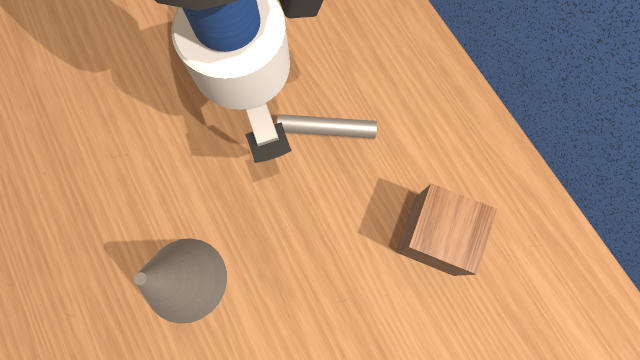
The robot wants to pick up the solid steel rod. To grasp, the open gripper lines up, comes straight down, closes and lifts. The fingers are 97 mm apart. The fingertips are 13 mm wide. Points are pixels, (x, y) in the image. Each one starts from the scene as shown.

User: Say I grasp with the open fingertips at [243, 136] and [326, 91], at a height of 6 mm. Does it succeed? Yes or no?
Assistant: No

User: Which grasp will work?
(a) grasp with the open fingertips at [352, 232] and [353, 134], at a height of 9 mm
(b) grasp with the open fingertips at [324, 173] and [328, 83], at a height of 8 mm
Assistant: (b)

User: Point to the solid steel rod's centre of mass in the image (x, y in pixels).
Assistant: [327, 126]
